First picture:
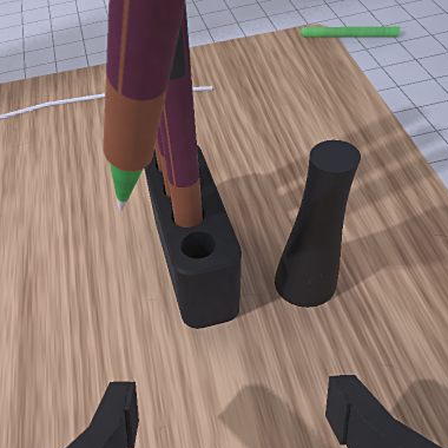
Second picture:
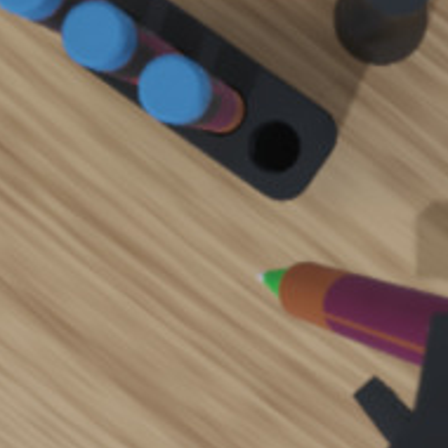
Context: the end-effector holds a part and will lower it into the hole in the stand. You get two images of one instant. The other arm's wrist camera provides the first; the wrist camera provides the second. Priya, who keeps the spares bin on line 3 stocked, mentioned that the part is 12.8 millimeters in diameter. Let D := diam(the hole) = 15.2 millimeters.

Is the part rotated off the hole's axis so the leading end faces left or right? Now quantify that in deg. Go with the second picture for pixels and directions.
left, 23.1 deg
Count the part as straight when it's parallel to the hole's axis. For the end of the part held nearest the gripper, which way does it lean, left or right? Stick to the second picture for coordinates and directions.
right
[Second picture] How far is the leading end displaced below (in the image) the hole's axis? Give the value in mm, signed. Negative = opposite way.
31
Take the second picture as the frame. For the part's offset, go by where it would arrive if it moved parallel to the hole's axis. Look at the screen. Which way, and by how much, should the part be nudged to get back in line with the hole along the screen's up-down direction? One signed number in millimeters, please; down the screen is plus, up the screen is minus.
-31 mm
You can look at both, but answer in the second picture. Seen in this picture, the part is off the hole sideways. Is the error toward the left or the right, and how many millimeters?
Toward the left, 2 mm
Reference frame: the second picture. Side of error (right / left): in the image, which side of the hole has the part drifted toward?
Left
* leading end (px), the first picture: (121, 208)
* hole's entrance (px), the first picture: (198, 244)
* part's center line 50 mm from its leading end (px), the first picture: (136, 88)
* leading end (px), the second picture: (259, 274)
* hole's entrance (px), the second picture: (274, 146)
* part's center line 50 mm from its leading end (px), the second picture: (344, 303)
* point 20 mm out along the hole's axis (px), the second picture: (270, 146)
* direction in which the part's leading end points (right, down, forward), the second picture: [-0.50, -0.04, 0.86]
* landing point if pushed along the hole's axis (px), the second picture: (268, 256)
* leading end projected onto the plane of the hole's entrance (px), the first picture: (144, 289)
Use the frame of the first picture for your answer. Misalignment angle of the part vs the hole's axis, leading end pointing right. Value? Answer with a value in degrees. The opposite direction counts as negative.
-14.0
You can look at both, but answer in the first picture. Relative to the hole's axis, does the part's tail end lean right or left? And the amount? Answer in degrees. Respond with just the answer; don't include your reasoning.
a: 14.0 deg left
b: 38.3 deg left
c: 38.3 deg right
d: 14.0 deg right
d
